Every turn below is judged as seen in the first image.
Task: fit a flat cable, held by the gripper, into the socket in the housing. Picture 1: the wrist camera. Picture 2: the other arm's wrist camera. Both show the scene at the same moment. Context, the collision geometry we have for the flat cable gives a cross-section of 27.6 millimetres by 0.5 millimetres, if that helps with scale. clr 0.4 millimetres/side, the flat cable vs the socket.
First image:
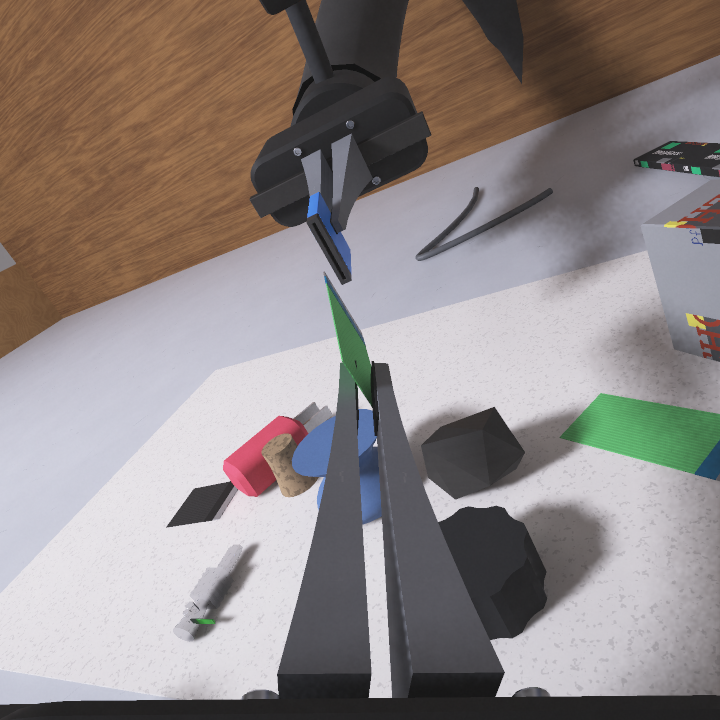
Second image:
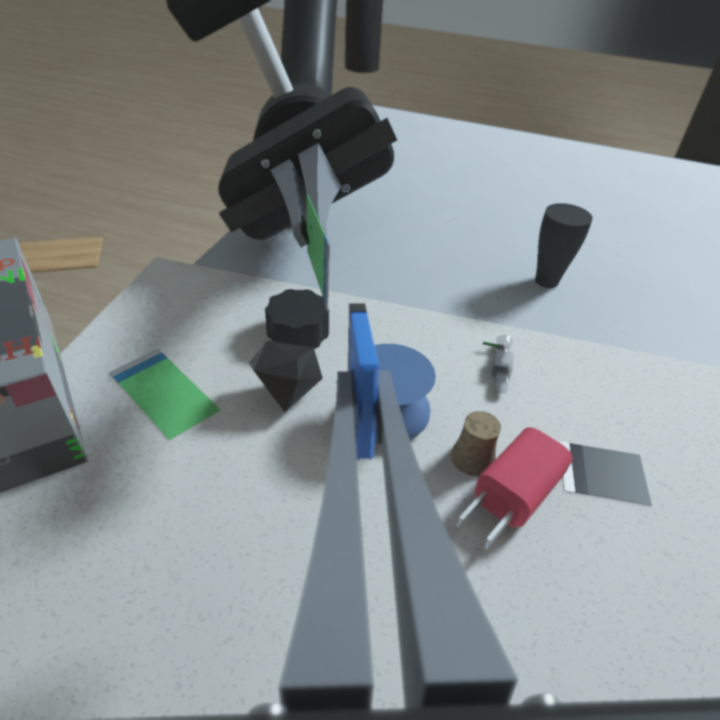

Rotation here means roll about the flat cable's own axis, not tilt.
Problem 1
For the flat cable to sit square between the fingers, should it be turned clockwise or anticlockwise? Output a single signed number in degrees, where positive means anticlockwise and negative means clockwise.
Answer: -30

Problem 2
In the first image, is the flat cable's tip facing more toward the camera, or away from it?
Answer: Away

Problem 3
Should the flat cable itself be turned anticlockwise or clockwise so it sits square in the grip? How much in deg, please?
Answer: 30 degrees clockwise
